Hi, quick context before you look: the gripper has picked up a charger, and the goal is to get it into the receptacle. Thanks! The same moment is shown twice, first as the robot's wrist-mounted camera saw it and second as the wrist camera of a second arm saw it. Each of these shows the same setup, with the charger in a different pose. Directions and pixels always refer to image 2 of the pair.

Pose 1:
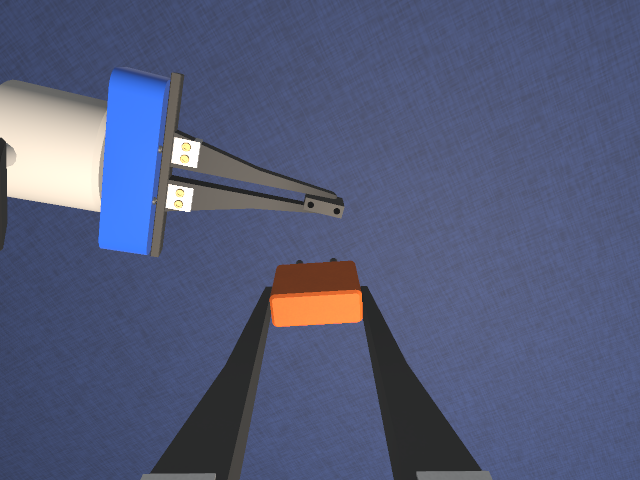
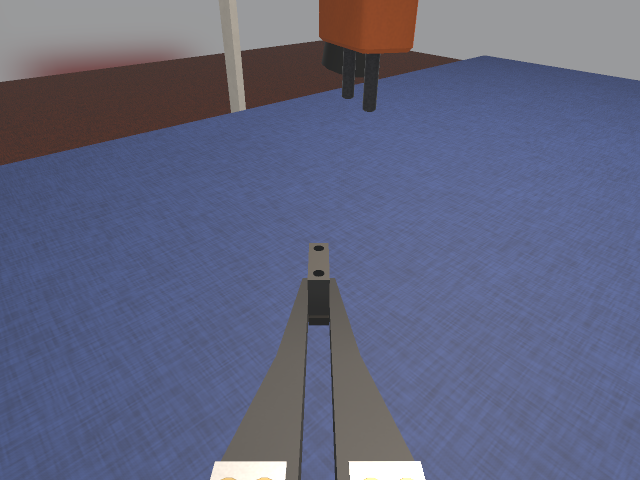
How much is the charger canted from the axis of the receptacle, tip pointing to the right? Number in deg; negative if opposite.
0
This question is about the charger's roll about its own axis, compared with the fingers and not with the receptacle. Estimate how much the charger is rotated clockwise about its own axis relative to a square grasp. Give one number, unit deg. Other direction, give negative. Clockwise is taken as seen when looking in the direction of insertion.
-3
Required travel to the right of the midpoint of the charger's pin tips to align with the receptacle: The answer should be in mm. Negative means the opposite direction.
-14
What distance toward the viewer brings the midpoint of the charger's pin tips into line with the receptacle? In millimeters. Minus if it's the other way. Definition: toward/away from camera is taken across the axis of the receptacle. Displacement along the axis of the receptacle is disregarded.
-2
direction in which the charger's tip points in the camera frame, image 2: [-0.01, 0.85, 0.52]

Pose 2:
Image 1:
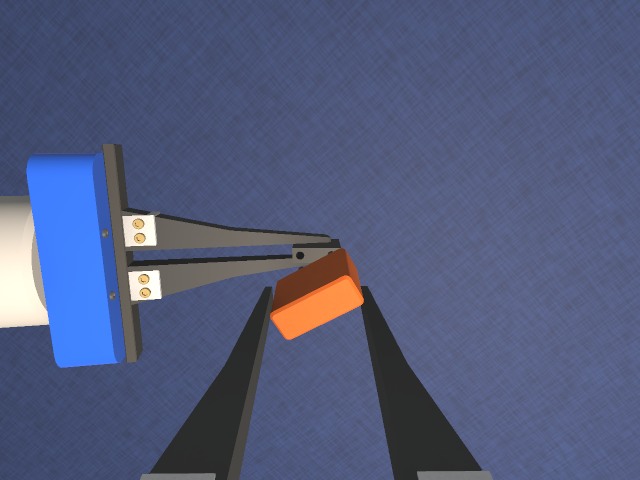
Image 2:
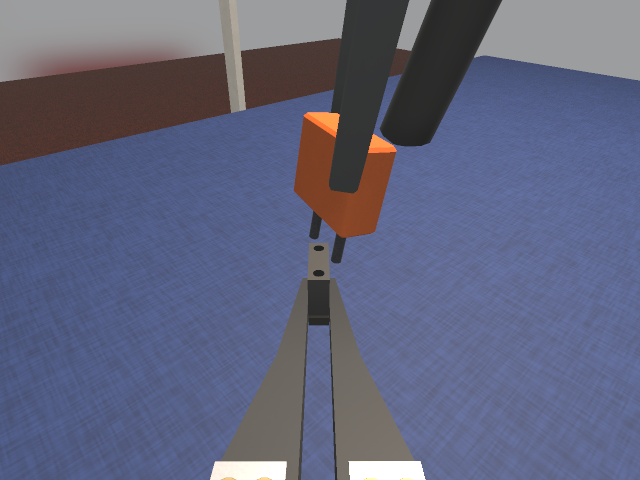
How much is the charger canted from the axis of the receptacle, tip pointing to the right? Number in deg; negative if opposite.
-9
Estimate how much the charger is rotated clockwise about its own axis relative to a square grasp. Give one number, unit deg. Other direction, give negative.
-29
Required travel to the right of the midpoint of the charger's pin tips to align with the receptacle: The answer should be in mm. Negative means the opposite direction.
-2
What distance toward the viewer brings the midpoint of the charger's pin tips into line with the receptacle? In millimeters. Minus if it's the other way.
0
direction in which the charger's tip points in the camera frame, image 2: [-0.16, 0.84, 0.52]

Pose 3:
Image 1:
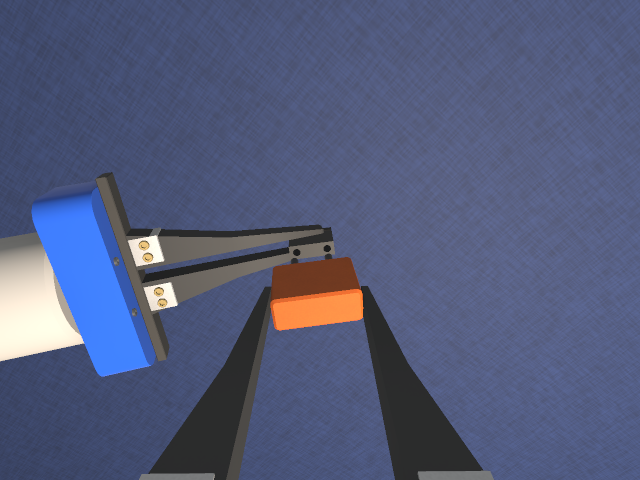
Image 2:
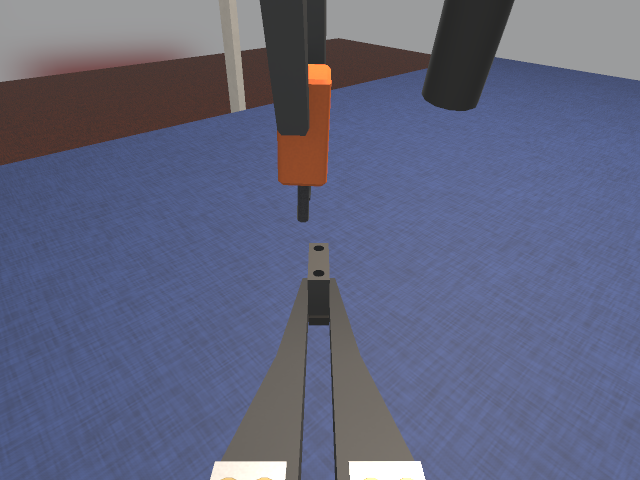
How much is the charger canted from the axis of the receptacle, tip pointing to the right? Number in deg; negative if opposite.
-2
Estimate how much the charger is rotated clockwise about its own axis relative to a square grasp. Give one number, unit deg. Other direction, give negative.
-6
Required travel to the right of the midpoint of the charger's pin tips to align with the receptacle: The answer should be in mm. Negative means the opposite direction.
6
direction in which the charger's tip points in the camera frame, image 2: [-0.03, 0.87, 0.49]

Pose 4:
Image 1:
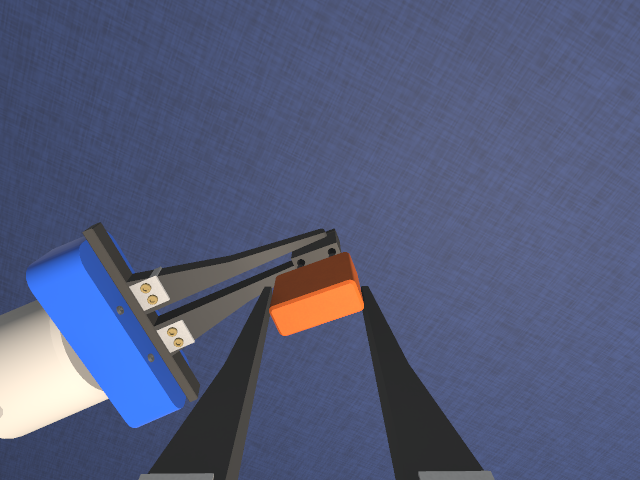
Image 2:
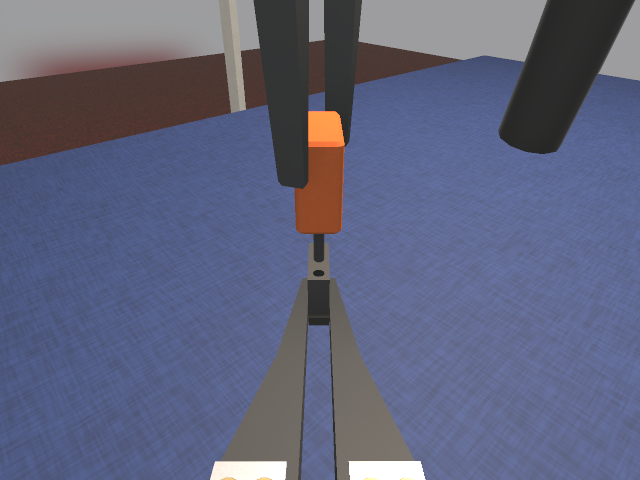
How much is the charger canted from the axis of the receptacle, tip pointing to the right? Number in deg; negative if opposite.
0
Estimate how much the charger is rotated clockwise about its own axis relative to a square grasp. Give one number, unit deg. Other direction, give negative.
-21
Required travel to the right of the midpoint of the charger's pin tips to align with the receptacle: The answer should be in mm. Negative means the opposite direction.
0
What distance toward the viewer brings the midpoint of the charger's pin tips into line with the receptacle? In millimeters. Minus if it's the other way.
0
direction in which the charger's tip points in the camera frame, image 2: [0.00, 0.85, 0.52]

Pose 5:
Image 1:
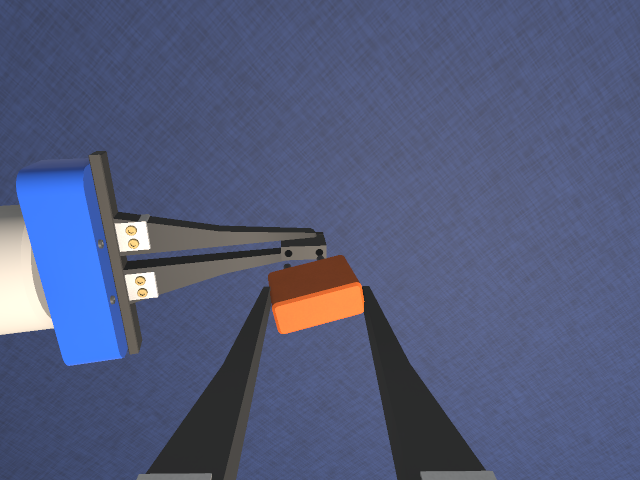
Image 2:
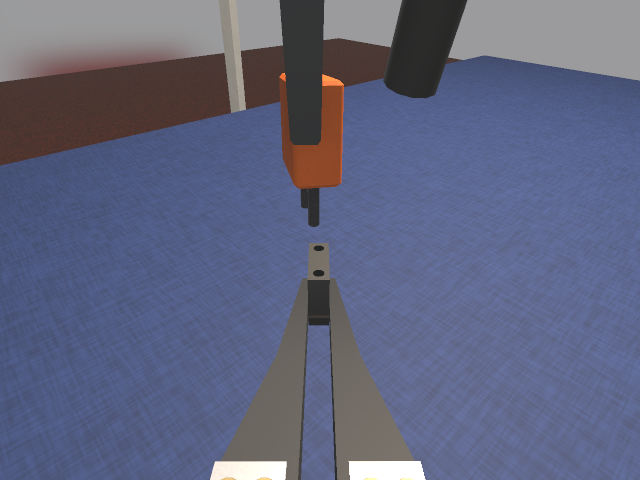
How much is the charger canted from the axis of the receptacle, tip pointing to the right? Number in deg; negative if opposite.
0
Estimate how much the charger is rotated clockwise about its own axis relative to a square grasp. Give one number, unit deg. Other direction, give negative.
-11
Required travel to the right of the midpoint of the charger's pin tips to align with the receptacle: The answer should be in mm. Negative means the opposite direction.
4
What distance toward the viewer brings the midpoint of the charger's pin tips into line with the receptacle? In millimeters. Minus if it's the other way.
-1
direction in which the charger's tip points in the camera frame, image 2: [0.00, 0.90, 0.44]

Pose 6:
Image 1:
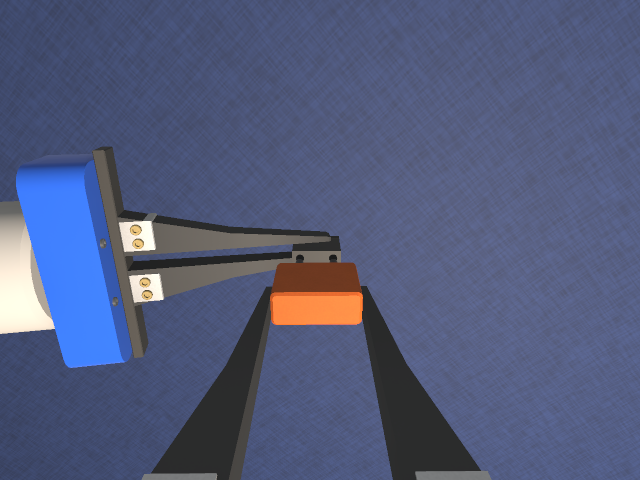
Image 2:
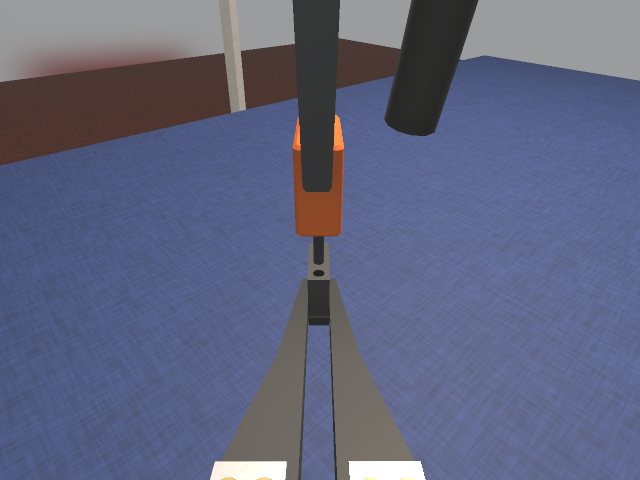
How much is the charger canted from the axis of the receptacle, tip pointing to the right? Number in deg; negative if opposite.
0
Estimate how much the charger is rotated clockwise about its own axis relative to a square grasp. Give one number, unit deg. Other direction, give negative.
0
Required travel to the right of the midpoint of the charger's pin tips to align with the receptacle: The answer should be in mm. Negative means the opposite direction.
0
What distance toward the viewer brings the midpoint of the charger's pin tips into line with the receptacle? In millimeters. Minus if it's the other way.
0
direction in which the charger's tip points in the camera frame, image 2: [0.00, 0.85, 0.52]
